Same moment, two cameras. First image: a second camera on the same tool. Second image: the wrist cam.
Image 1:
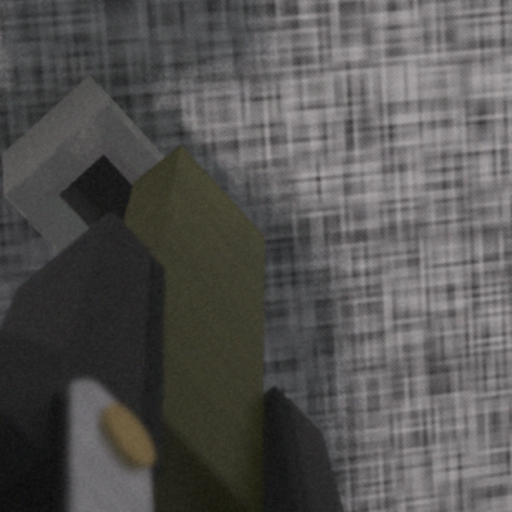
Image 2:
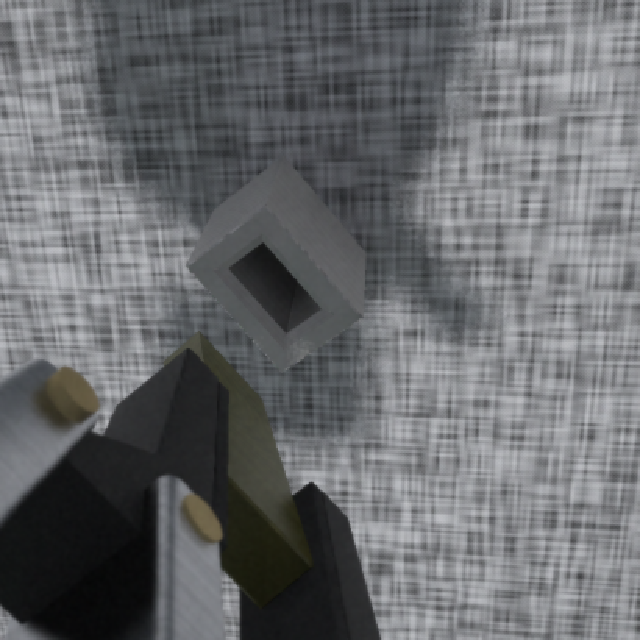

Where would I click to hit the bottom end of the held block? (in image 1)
(200, 207)
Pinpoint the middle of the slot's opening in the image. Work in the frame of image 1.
(121, 219)
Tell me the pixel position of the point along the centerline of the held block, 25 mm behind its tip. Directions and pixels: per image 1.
(187, 302)
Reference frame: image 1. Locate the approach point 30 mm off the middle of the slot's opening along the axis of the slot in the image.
(147, 277)
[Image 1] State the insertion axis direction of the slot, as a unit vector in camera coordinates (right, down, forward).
[-0.15, -0.13, 0.98]
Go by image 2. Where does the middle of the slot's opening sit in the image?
(273, 292)
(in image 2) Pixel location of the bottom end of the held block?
(213, 379)
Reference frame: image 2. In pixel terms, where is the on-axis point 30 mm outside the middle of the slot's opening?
(253, 370)
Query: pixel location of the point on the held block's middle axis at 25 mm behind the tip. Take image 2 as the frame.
(222, 435)
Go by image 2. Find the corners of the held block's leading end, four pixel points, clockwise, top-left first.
(163, 360), (198, 329), (262, 398), (227, 427)
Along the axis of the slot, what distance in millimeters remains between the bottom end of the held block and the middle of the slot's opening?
22.6 mm
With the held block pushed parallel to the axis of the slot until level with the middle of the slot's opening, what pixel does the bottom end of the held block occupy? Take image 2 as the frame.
(232, 321)
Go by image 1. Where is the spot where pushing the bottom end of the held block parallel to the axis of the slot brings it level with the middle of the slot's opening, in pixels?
(174, 172)
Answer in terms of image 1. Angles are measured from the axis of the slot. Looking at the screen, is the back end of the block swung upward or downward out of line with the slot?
downward
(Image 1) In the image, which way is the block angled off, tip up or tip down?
Tip up
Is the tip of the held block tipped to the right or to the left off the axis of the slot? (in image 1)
right
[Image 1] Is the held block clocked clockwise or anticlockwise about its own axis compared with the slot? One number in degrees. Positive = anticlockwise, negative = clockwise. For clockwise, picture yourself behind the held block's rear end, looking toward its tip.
0
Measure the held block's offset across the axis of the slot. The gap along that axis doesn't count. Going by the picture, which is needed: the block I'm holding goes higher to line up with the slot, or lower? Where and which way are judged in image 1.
lower
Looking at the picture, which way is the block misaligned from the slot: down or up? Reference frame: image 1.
Up
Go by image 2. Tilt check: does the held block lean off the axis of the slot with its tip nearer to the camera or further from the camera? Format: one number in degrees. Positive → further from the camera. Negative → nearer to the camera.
15
